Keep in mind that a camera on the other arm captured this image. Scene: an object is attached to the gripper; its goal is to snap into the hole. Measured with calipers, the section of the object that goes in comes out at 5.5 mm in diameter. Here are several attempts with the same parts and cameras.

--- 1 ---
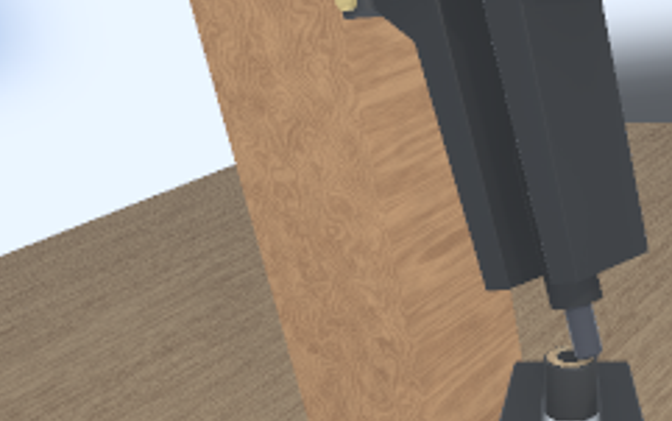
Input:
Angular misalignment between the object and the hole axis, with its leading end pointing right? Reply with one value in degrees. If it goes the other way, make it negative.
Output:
13
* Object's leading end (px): (589, 356)
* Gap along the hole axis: 1 mm

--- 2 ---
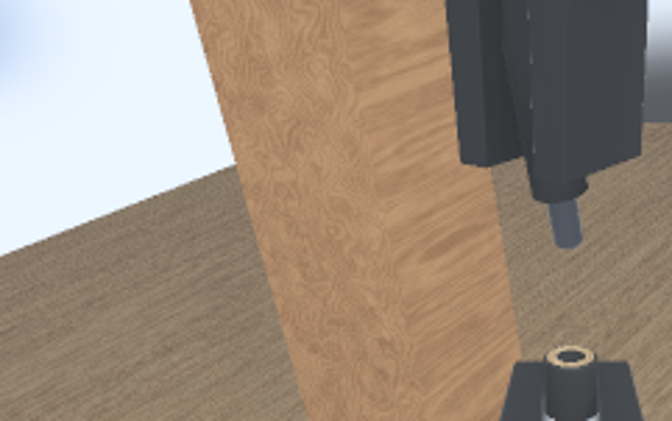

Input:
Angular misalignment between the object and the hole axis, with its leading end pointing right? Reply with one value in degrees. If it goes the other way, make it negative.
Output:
8
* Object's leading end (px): (569, 244)
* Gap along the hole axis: 24 mm

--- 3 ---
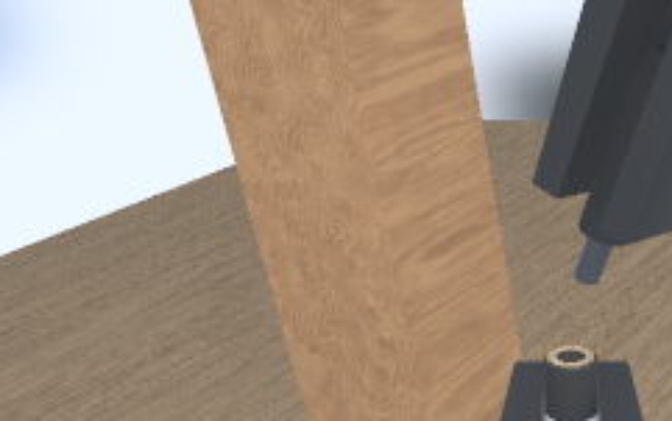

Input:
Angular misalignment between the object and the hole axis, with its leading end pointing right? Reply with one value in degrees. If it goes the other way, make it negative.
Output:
-19
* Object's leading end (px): (585, 280)
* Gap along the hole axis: 14 mm

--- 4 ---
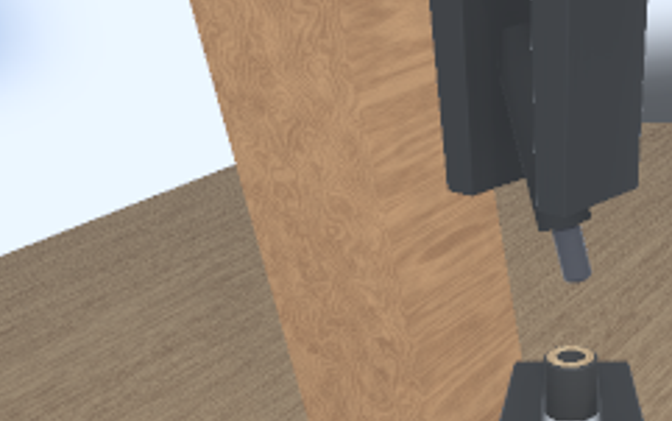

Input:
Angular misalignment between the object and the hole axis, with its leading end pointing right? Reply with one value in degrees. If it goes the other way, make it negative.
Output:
13
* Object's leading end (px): (579, 280)
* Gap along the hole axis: 17 mm

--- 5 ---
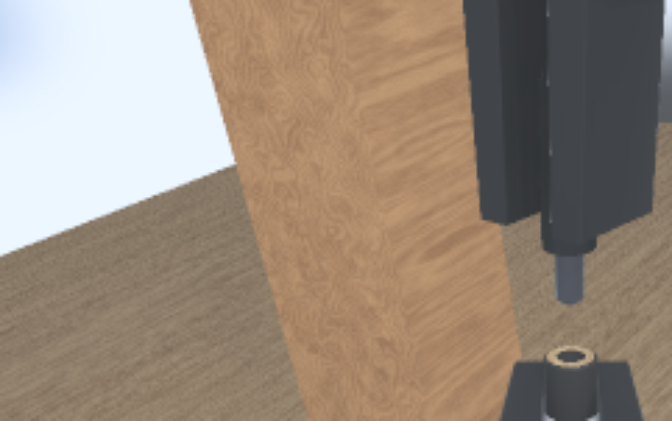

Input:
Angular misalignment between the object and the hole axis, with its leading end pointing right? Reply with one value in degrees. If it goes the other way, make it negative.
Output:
0
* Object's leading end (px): (569, 300)
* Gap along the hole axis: 12 mm

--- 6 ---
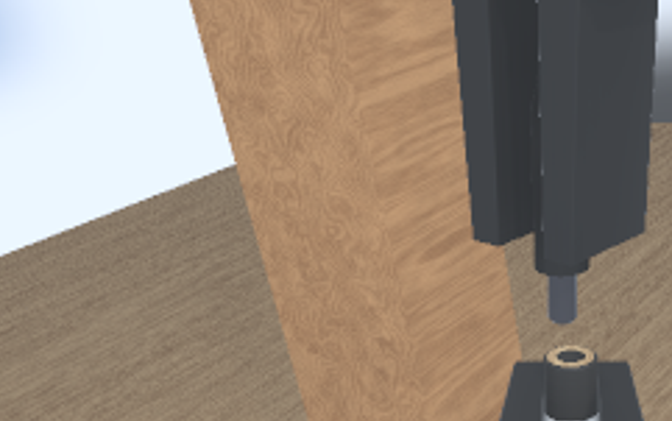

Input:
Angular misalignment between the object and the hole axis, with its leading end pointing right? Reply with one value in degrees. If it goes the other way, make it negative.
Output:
0
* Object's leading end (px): (562, 320)
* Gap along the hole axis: 9 mm

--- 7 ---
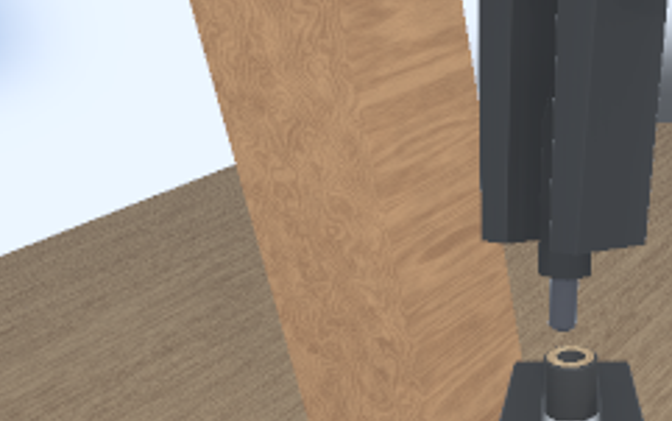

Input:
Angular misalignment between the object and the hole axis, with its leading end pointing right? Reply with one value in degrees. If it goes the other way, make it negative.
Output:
-3
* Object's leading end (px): (562, 329)
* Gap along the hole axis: 5 mm

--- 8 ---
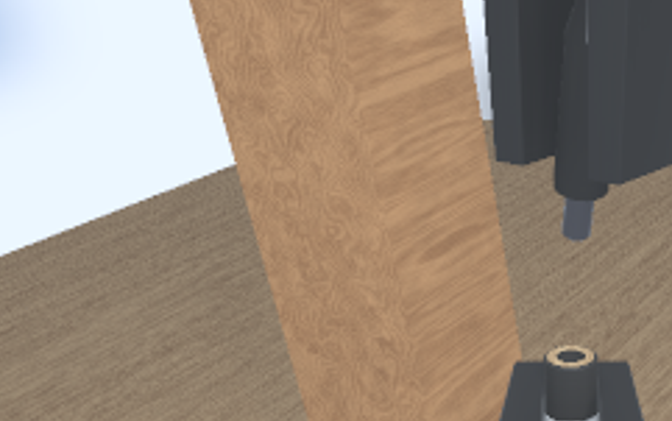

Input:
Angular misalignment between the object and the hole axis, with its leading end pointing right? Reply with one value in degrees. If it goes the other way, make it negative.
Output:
-5
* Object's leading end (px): (575, 235)
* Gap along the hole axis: 24 mm
